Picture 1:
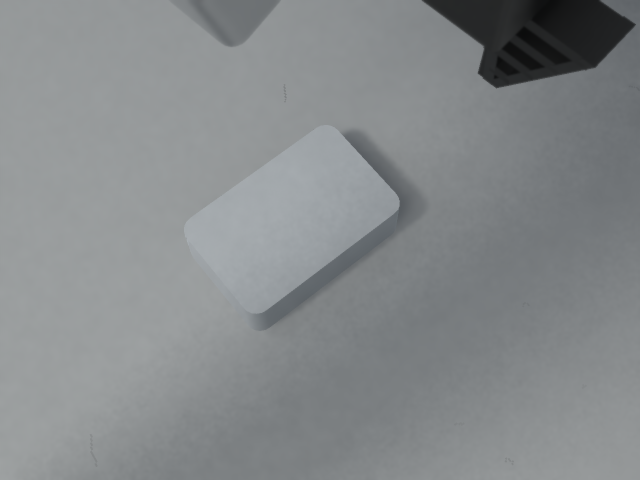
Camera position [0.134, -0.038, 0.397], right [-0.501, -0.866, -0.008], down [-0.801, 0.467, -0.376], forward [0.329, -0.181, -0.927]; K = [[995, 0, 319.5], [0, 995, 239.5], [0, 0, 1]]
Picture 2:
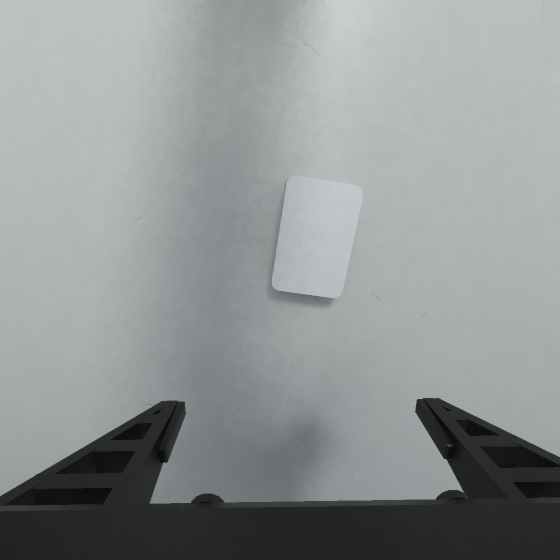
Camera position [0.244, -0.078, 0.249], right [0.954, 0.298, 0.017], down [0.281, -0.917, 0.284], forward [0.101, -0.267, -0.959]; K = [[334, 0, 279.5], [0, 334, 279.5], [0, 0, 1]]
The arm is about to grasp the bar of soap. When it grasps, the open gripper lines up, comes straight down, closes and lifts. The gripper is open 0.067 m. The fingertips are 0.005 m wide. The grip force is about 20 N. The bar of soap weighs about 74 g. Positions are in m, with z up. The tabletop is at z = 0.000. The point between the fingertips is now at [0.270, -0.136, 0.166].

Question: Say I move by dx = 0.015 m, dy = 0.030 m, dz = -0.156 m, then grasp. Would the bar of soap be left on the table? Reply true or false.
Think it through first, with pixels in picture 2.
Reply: Open fingertips: [269, 237] and [362, 236]
Their height above the table: 0.009 m
Way in: clear.
The fingers overlap it by 0.014 m from their tips.
Width at the pads: 0.051 m
Once gripped, the pads press on it about 10° from head-on.
Weight: about 74 g
Center of mass: [313, 237], 0.000 m horizontally from the middle of where it's gripped
The pads can hold that.
Answer: false

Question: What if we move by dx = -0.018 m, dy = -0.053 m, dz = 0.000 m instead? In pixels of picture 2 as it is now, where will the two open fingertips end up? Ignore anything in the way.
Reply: [96, 526] and [301, 523]

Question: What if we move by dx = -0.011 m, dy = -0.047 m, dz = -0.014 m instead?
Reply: [138, 479] and [321, 476]

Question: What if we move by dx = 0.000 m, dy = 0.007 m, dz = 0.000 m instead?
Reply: [190, 388] and [424, 386]

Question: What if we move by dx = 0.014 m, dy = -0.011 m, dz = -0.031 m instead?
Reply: [233, 387] and [403, 385]

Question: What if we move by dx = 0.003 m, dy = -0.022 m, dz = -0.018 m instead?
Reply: [191, 428] and [377, 426]

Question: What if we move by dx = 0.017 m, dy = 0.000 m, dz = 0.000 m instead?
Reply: [242, 421] and [467, 418]

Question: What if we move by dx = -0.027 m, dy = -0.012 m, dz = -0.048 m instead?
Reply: [145, 341] and [301, 340]

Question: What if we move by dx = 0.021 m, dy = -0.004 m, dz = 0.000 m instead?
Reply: [250, 435] and [472, 433]
